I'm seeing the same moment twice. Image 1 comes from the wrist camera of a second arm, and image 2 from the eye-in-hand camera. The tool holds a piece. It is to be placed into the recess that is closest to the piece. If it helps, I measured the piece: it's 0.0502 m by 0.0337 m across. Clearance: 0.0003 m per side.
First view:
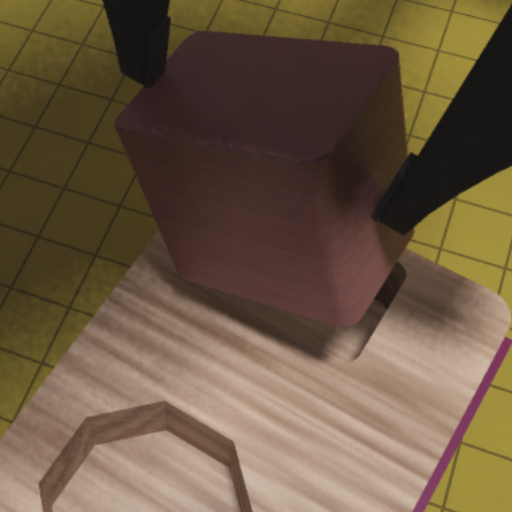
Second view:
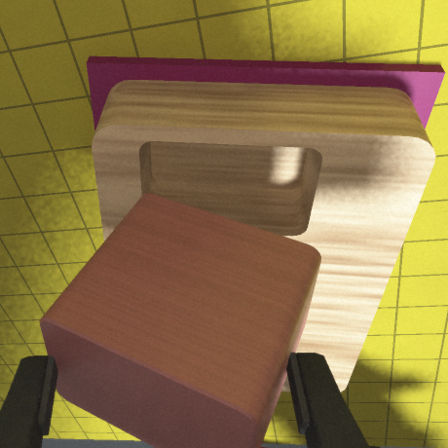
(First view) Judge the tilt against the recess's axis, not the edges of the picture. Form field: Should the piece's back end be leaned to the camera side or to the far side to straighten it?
The back end should be leaned 8° to the camera side.

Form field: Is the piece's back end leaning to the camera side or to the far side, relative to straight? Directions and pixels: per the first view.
The back end leans 8° to the far side.

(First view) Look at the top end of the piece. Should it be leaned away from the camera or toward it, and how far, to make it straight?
Toward the camera, 8 degrees

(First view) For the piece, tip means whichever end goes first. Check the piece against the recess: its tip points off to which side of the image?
Right

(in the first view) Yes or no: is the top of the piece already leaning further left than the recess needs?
yes

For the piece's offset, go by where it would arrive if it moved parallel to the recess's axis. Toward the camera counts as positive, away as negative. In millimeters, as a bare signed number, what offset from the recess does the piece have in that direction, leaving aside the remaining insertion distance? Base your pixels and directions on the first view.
7.4

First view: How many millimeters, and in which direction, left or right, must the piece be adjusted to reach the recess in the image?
2.6 mm, right
